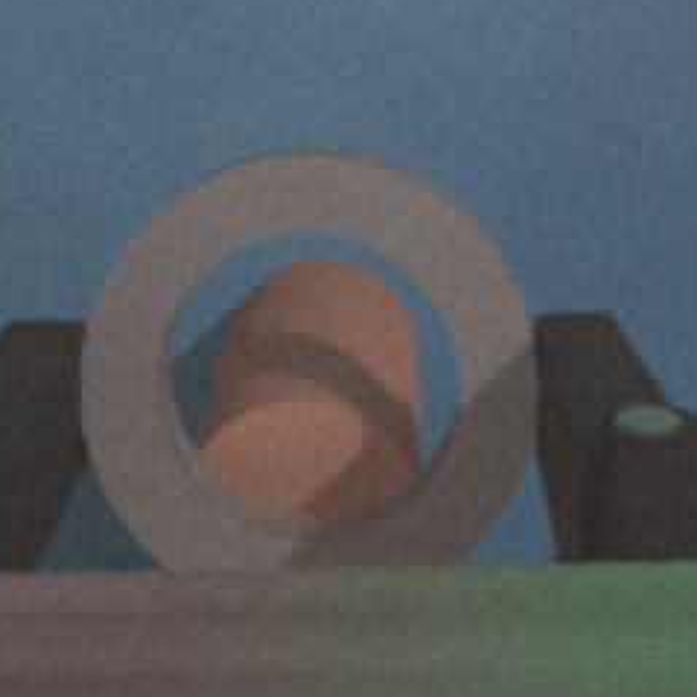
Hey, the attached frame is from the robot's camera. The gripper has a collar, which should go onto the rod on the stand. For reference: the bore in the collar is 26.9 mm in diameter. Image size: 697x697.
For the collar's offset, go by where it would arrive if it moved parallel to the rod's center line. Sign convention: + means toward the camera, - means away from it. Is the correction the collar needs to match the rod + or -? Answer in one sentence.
The correction is -.

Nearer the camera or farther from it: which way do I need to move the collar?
Farther from it.

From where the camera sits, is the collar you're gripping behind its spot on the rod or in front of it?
In front

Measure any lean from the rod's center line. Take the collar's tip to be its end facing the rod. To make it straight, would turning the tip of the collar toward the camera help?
Yes

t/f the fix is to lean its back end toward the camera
false

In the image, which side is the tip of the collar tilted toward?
Right
